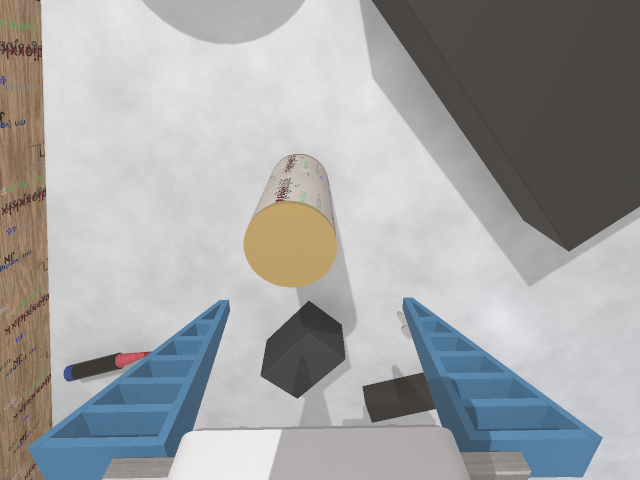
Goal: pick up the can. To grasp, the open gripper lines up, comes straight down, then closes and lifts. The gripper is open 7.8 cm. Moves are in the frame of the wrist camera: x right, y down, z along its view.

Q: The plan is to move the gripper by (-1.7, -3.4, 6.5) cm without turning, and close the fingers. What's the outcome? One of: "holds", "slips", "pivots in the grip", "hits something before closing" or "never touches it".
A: holds

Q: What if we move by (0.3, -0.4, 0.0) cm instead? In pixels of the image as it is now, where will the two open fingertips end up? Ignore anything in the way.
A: (235, 295) and (408, 293)

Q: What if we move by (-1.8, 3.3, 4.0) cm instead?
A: (216, 350) and (354, 348)

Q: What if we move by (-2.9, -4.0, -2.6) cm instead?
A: (133, 210) and (340, 208)

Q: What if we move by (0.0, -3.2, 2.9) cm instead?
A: (243, 235) and (389, 233)
